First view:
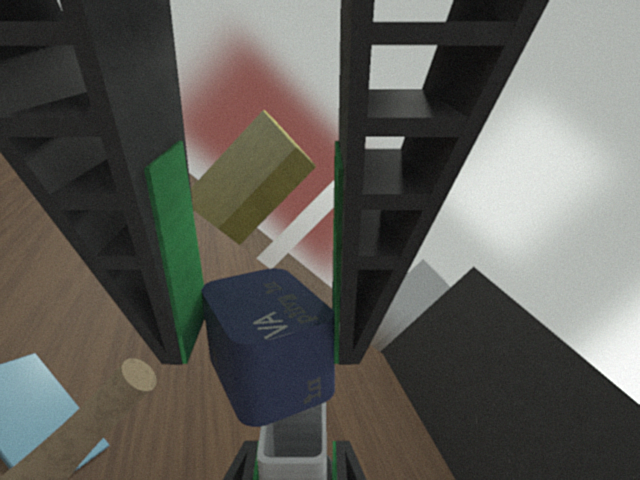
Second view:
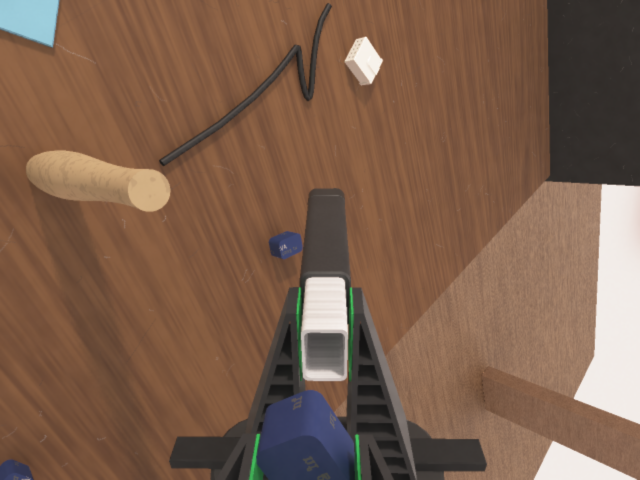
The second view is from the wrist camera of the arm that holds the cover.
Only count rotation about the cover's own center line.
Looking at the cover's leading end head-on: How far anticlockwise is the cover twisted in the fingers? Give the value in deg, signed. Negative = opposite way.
-28
